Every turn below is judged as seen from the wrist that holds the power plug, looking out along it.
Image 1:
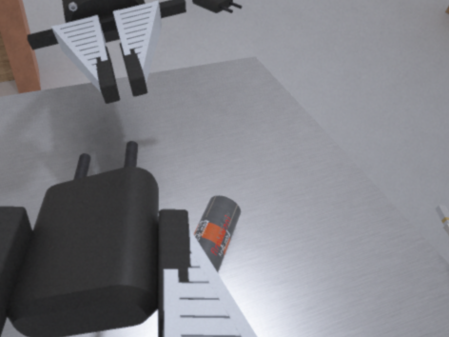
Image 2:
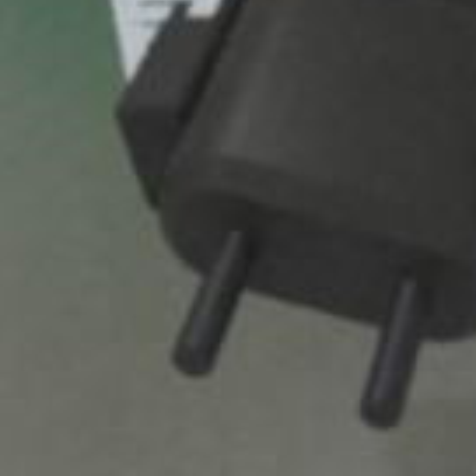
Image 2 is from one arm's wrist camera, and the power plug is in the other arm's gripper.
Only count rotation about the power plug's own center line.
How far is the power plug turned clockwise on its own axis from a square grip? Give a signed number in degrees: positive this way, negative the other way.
-20

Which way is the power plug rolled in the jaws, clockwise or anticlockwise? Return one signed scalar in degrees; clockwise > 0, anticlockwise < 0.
-20
